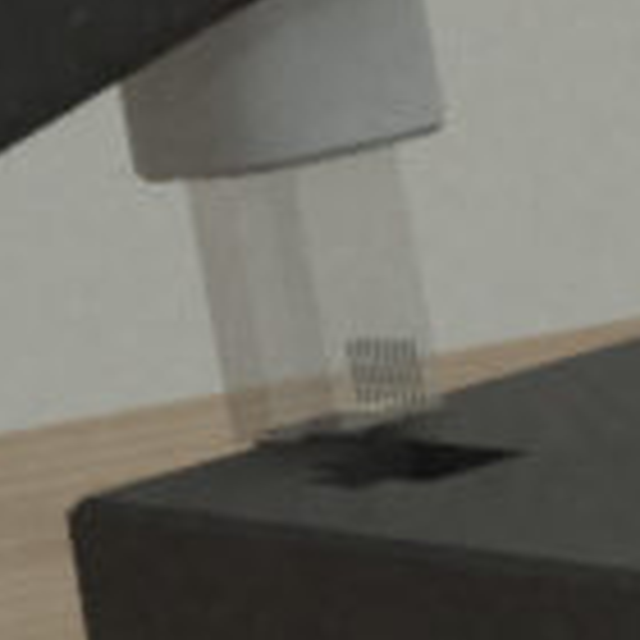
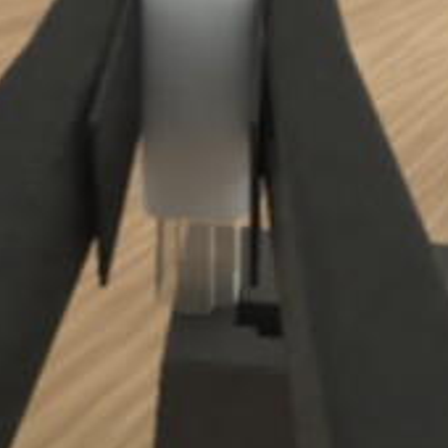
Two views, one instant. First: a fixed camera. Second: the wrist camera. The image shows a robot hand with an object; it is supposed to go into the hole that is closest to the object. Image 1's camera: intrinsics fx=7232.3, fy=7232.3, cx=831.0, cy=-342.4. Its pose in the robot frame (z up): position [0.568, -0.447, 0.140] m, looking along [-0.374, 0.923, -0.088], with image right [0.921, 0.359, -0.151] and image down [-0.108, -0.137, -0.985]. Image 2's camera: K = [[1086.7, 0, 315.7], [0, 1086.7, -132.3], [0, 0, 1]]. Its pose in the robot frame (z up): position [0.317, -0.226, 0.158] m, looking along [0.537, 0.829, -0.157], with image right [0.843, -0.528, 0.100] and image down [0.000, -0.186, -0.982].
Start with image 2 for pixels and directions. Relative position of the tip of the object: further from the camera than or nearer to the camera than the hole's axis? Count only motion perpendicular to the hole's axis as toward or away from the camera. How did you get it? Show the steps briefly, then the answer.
Image 2: leading end at (198, 294), hole at (275, 316)
Image 1: leading end at (342, 423), hole at (416, 460)
Let g be the gap along the axis, d the offset away from image 2's camera, and s the offset to the right in image 2
s ≈ -11.7 mm
In image 2 it looks 1.8 mm out along the axis: 0.85 g + 0.52 d + 0.02 s = 1.8
In image 1 it looks -3.7 mm across the axis (right is positive): 0.84 d + 0.54 s = -3.7
Solving: g = 0.5 mm, d = 3.1 mm
Final answer: Further
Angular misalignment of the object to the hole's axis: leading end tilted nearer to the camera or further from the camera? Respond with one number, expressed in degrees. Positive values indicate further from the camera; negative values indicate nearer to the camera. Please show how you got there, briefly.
Leading end at (198, 294)
30 mm back along its center line: (200, 102)
If it were straight, that would be at (215, 104)
The difference has a component of 1.2 px further from the camera
At about 2.62 px/mm, that's 1.2 / 2.62 = 0.5 mm
Its upper end leans asin(0.5 / 30) = 1° that way, so its leading end points nearer to the camera
Final answer: -1
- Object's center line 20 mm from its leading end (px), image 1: (275, 67)
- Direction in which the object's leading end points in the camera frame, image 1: [0.18, 0.98, 0.02]
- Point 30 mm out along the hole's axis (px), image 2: (295, 123)
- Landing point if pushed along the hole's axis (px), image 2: (198, 297)
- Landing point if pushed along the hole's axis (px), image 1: (343, 432)
